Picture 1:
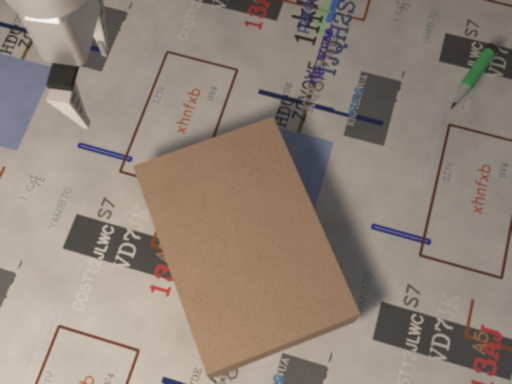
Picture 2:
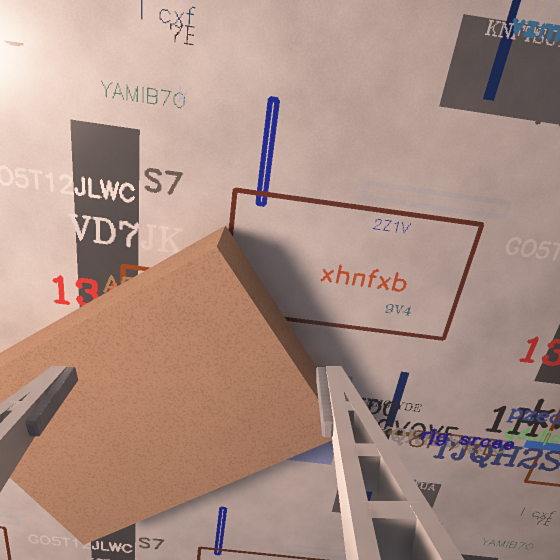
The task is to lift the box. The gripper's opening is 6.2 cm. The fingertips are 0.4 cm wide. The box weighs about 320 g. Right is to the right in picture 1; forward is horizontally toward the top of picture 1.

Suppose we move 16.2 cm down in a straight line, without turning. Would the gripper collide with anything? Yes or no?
No
